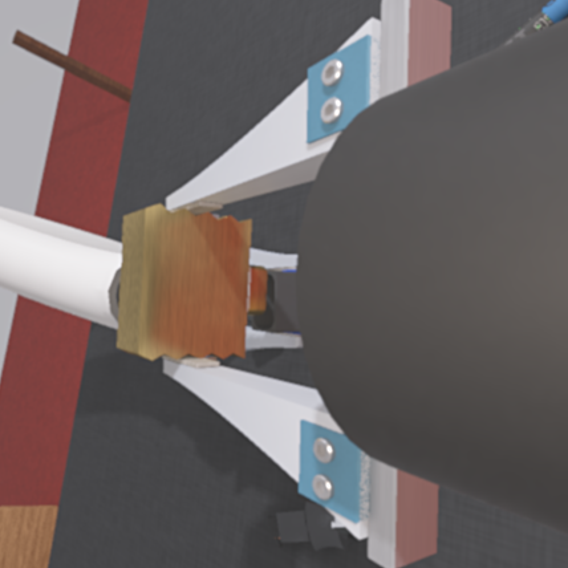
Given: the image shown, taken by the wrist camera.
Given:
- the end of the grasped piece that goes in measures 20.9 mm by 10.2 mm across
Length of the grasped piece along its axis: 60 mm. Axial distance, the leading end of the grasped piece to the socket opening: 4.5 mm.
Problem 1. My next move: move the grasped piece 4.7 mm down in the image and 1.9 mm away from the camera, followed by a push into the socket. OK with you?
Not yet. Tilt the grasped piece's rear end 2 degrees down in the image, pivoting on its leading end. Then make that move, and guide it straight in.

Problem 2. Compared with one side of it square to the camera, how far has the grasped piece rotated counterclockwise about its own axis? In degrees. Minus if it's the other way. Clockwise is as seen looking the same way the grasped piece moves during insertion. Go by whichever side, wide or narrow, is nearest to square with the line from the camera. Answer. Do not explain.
2

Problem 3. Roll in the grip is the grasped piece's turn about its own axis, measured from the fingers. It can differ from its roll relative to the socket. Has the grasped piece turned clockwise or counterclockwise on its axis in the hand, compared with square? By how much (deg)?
0 degrees
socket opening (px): (263, 301)
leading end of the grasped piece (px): (258, 290)
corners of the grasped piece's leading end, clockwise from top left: (252, 267), (267, 266), (265, 314), (250, 313)
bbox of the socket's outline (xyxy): [253, 273, 274, 330]
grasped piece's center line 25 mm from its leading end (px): (210, 287)
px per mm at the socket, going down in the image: 2.3
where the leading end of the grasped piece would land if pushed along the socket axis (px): (267, 290)
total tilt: 2 degrees
